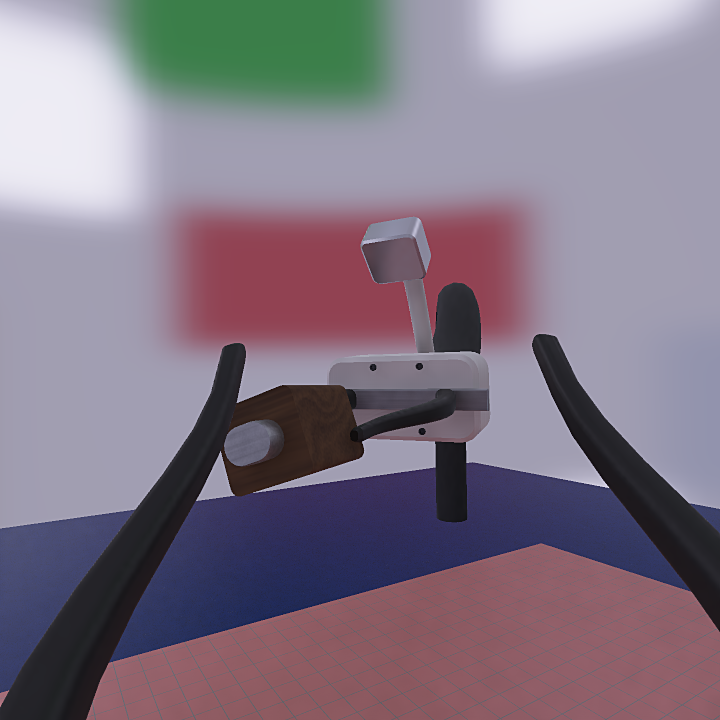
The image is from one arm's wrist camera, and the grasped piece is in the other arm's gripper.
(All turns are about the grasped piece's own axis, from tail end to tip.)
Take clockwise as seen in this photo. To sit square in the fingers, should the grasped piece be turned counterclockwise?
no

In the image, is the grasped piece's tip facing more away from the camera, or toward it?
toward

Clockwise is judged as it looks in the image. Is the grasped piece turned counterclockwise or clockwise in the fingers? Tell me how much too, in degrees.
counterclockwise, 19°

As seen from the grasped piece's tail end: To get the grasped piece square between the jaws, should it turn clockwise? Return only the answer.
no

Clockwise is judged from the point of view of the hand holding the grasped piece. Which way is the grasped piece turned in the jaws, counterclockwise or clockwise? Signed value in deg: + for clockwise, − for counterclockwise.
19
